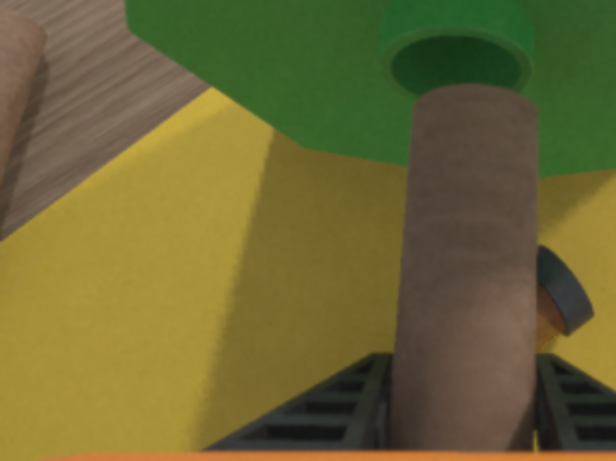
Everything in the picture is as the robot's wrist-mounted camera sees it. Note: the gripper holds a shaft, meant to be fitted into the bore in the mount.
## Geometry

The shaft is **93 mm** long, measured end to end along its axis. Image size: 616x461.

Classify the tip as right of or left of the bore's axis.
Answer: Right
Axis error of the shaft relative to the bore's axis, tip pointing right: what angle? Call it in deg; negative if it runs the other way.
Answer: 1
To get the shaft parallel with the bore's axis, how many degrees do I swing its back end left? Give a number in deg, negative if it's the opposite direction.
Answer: -1
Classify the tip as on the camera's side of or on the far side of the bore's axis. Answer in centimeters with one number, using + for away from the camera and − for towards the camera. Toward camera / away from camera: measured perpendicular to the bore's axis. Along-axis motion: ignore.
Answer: 0.38
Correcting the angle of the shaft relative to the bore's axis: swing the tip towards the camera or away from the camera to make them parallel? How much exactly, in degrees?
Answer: 0°
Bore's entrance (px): (456, 72)
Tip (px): (475, 115)
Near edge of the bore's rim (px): (455, 35)
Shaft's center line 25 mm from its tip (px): (469, 252)
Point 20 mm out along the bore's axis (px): (452, 179)
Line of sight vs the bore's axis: 60°
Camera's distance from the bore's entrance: 11.8 cm
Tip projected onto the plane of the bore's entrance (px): (476, 83)
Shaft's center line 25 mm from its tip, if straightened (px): (472, 252)
